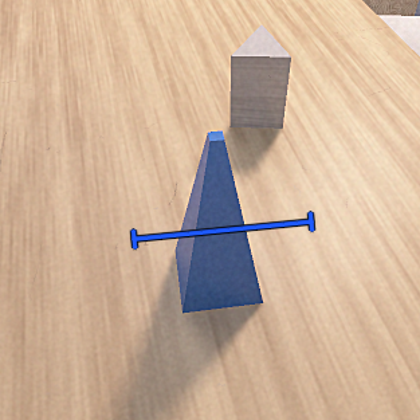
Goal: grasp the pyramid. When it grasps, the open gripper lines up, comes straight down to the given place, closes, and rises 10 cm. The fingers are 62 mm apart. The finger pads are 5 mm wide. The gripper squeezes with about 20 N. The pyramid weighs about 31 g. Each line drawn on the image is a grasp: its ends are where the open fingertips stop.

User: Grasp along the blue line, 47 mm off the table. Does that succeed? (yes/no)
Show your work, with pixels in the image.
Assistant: Open fingertips: [134, 239] and [311, 221]
Way in: clear.
Between the pads: nothing. They close 5 mm to the side of it.
Answer: no
